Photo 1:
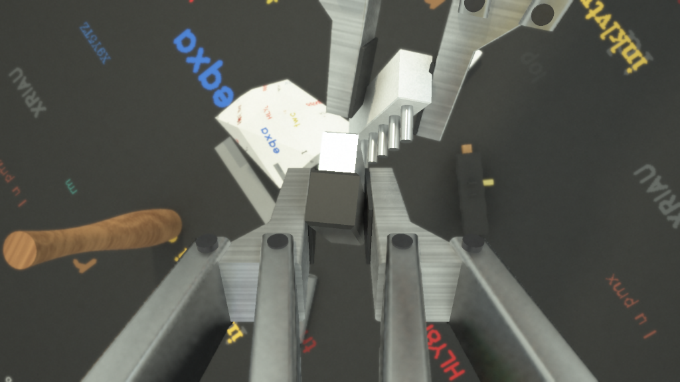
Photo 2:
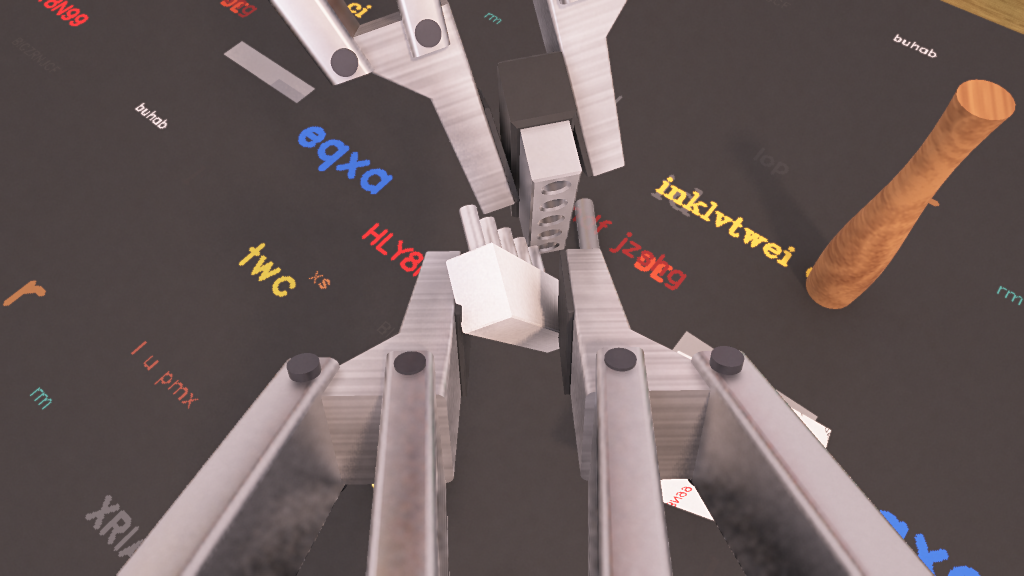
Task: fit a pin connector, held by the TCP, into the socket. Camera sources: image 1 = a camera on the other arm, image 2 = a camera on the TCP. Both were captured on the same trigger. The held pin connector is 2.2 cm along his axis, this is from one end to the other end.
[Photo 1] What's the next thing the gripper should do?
Tilt the pin connector's rear end 2.8° to the right, pivoting on its leading end. Roll it 22.7° clockwise, as seen from its rear end. Shift the pin connector 9.9 mm to the left and 1.4 mm further from the camera. Then push it straight in.
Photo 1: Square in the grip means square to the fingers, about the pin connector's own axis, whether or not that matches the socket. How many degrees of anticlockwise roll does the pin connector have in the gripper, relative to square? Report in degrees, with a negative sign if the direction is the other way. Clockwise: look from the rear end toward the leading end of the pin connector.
22.7
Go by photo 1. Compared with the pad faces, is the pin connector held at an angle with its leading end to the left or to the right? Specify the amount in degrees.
13.6° right
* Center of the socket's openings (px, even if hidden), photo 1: [348, 155]
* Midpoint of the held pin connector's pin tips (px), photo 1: [382, 156]
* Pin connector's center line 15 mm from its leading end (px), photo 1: [384, 107]
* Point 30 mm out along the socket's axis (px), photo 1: [358, 61]
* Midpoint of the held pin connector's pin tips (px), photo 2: [503, 230]
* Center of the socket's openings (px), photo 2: [551, 220]
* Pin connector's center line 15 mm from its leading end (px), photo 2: [522, 301]
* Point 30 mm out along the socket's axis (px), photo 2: [585, 366]
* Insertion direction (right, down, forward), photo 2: [-0.20, -0.94, 0.26]
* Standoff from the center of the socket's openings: 0.3 mm
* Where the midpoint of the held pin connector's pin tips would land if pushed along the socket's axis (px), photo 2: [502, 229]
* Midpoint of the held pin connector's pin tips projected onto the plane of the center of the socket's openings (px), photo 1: [382, 157]
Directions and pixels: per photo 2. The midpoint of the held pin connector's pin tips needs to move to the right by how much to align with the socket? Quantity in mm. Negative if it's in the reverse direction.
9.9
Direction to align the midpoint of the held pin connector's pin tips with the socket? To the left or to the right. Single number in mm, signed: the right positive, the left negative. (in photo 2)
9.9
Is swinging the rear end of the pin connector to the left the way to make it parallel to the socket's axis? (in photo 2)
Yes
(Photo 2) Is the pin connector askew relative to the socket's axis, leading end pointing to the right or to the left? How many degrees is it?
2.9° left
